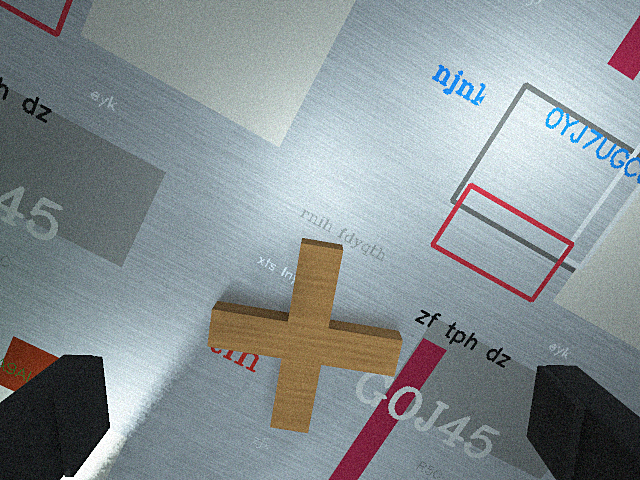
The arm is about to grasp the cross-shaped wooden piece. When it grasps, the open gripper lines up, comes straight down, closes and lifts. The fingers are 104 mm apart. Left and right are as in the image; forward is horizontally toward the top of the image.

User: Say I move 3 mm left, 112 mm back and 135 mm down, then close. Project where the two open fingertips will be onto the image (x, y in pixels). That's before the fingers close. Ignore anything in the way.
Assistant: (231, 426) and (400, 429)

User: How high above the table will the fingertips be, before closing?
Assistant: 5 mm

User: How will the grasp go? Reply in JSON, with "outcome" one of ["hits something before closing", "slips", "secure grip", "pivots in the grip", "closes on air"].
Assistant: {"outcome": "secure grip"}
